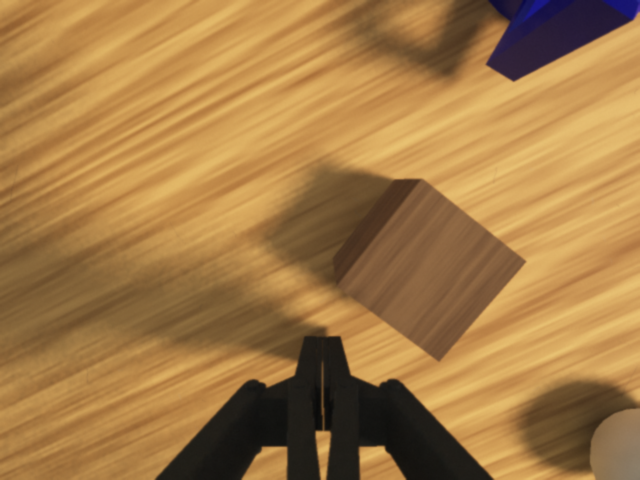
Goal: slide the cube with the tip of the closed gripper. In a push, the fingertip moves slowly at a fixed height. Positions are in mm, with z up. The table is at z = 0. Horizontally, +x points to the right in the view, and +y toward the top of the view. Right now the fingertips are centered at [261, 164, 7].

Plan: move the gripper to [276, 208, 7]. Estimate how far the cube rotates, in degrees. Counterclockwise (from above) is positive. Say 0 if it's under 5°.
-15

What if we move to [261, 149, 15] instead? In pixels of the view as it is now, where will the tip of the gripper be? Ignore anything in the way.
[322, 396]

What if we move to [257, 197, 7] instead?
[312, 281]
